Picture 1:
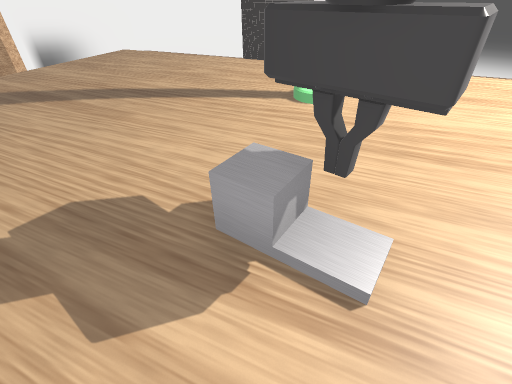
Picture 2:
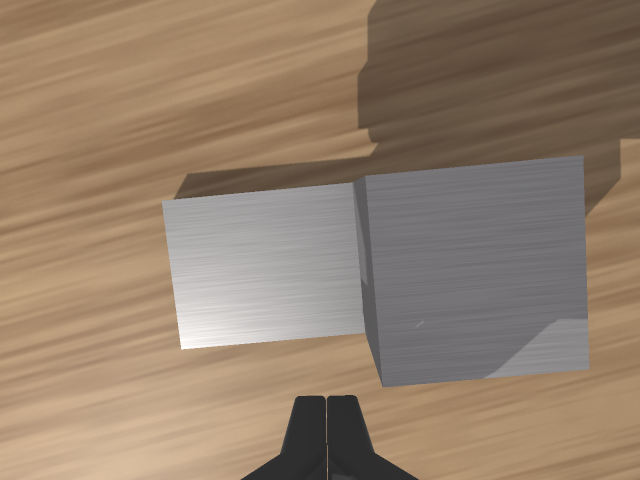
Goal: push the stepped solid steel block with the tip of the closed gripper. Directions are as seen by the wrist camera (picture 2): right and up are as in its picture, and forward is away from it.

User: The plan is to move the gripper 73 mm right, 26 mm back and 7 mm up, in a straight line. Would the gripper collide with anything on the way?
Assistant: No

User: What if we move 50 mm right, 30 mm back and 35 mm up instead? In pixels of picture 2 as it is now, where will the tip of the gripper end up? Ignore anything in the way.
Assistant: (541, 329)

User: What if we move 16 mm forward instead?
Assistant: (325, 400)

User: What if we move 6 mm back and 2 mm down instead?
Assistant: (326, 437)

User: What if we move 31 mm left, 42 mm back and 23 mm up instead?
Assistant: (180, 398)
